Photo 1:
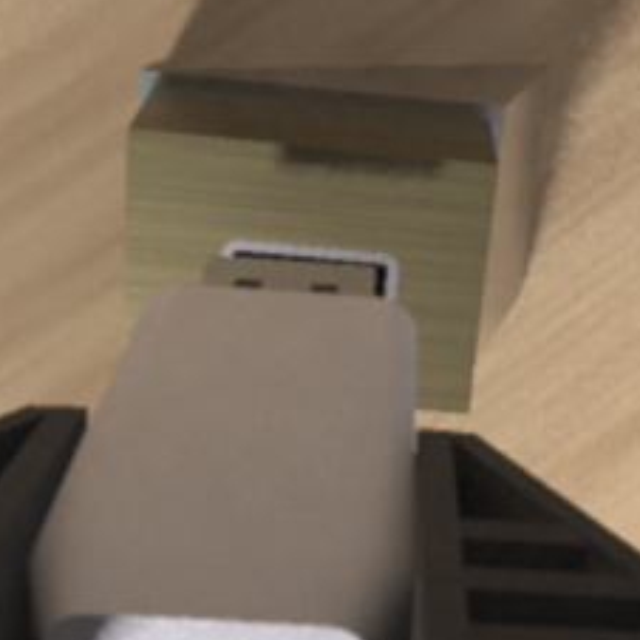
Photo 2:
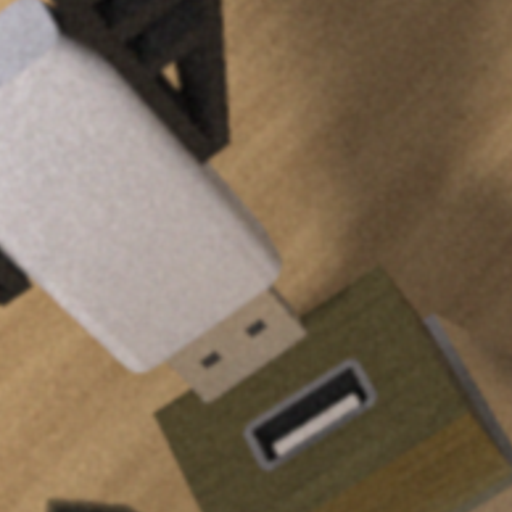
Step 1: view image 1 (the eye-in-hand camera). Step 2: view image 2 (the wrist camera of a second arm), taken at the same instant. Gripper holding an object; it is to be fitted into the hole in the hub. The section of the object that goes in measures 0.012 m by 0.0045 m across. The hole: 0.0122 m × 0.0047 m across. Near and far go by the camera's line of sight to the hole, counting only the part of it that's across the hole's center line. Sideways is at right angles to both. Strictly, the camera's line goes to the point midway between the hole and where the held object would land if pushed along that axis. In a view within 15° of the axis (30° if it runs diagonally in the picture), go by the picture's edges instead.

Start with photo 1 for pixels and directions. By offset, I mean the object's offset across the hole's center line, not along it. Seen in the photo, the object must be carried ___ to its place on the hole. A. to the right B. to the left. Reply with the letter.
A
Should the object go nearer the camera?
No
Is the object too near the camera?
Yes
